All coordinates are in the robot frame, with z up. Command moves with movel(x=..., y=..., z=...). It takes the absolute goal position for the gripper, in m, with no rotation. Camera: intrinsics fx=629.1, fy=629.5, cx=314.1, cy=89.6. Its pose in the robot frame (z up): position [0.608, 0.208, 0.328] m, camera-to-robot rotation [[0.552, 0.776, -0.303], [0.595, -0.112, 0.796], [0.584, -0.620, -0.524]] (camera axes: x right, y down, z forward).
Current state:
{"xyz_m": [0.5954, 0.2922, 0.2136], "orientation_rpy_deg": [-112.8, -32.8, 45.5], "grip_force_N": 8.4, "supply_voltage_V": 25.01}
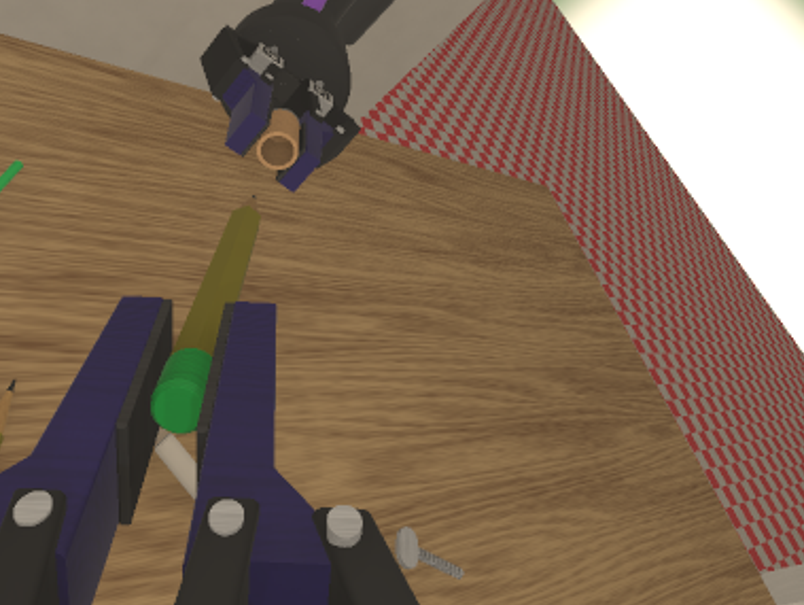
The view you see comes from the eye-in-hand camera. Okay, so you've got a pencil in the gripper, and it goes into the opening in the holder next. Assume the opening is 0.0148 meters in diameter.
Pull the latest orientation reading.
[-112.8, -32.8, 45.5]

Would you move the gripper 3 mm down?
movel(x=0.5954, y=0.2922, z=0.2106)

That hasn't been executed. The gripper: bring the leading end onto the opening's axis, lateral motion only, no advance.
movel(x=0.6015, y=0.2962, z=0.2132)
